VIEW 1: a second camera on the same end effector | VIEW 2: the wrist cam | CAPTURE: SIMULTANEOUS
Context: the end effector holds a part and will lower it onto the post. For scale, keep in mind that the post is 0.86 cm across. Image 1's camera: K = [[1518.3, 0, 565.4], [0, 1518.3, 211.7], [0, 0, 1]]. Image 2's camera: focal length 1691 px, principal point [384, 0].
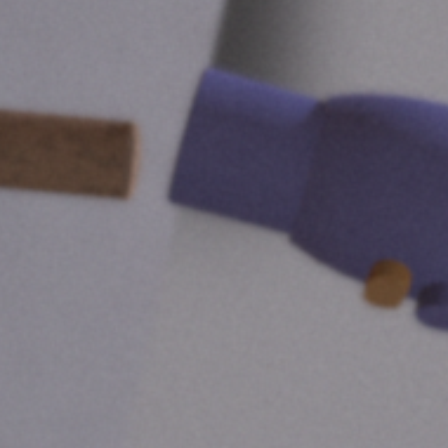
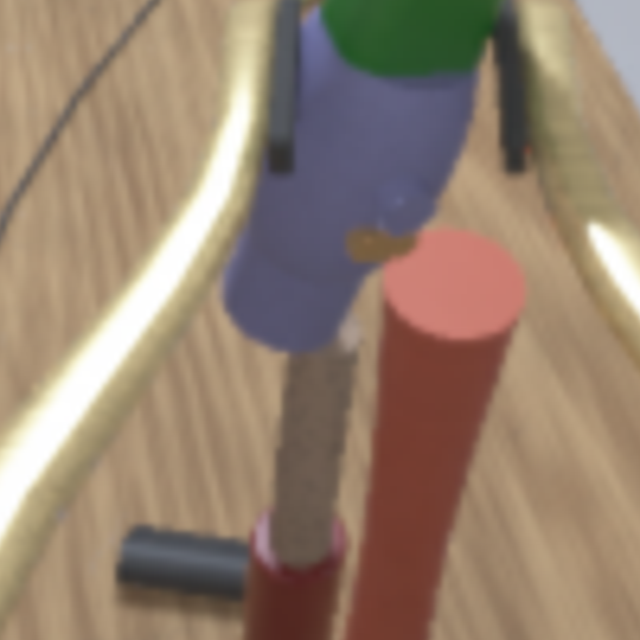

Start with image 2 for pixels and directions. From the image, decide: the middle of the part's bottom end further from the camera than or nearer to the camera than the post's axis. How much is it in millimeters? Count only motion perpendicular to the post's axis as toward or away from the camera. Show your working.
Image 2: leading end at [282, 302], post at [325, 330]
Image 1: leading end at [186, 134], post at [132, 161]
Let g be the gap along the axis, d the offset away from image 2's camera, and s the offset to the right in image 2
s ≈ -5.3 mm
In image 2 it looks 2.6 mm out along the axis: 0.64 g + 0.77 d + 0.02 s = 2.6
In image 1 it looks 5.2 mm out along the axis: 0.98 g + 0.17 d + 0.12 s = 5.2
Solving: g = 6.2 mm, d = -1.7 mm
Final answer: 1.7 mm nearer
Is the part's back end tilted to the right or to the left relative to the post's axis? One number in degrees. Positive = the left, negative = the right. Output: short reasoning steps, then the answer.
Leading end at [282, 302]
30 mm back along its center line: [362, 121]
If it were straight, that would be at [301, 110]
The difference has a component of 62.6 px to the right
At about 9.65 px/mm, that's 62.6 / 9.65 = 6.5 mm
Its back end leans asin(6.5 / 30) = 13° that way, so its leading end points to the left
Final answer: -13
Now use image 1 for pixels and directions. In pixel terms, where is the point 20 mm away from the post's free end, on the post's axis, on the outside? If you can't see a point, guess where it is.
[318, 178]
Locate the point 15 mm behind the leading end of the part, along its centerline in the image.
[325, 173]
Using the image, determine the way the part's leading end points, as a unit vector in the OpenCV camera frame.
[-0.94, -0.26, -0.20]
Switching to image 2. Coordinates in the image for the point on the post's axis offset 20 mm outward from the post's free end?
[339, 212]
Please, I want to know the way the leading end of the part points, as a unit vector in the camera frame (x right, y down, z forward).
[-0.31, 0.73, 0.60]
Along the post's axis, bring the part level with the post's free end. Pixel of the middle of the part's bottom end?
[278, 337]
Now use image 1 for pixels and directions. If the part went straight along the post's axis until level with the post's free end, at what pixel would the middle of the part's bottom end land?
[125, 128]
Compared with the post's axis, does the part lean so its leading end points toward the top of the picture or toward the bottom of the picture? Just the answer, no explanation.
up
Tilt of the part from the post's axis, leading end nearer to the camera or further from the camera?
nearer
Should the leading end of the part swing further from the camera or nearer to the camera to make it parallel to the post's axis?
further
